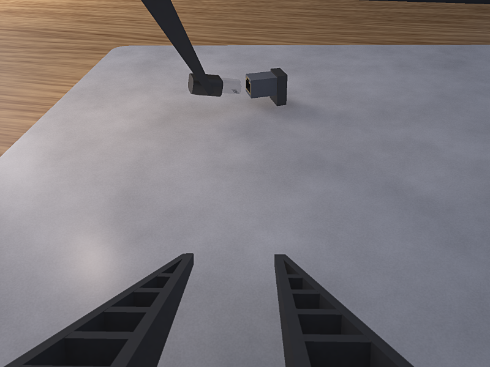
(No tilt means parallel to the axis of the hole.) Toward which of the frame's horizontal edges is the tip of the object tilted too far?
Toward the bottom edge
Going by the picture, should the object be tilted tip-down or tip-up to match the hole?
tip-up
